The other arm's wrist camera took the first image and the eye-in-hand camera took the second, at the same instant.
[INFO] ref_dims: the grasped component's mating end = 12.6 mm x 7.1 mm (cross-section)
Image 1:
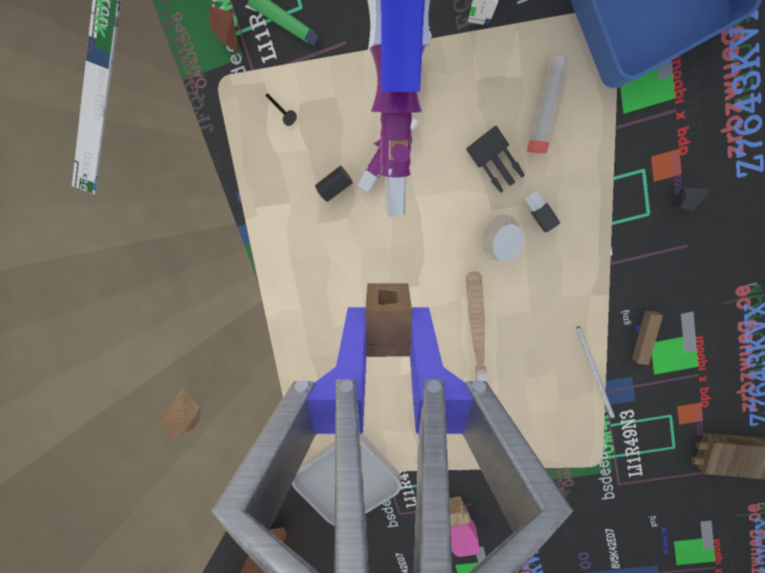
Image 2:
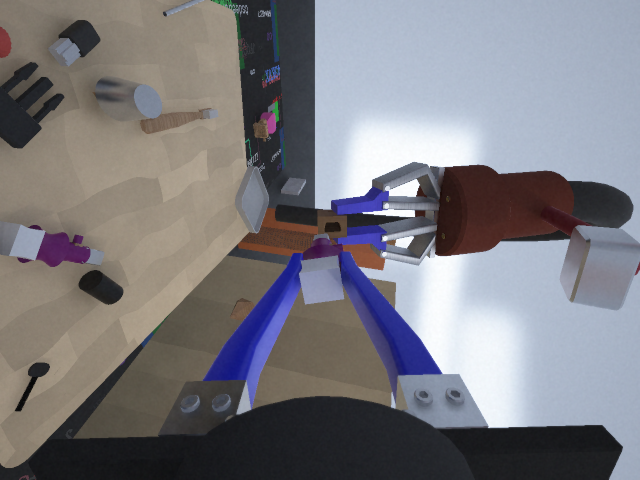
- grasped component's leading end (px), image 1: [394, 212]
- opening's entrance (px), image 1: [388, 296]
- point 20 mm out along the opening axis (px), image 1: [388, 253]
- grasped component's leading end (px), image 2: [321, 238]
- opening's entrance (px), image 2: [332, 227]
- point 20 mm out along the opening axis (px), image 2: [333, 234]
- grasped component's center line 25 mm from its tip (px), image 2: [321, 251]
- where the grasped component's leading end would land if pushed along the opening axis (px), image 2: [321, 224]
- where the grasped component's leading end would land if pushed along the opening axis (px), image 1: [393, 286]
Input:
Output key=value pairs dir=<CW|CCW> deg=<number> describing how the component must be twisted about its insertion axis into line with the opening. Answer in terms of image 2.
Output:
dir=CW deg=7
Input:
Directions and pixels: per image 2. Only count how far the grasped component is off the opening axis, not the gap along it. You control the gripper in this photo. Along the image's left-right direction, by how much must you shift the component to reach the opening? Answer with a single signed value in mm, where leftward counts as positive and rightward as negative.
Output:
-9.3 mm
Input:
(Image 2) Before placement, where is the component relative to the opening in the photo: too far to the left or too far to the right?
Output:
It's too far to the left.
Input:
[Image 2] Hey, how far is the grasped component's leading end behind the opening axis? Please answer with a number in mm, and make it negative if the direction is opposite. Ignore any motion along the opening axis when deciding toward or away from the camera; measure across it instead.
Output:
-3.0
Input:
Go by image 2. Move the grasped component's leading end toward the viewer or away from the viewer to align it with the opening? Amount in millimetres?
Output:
3.0 mm away
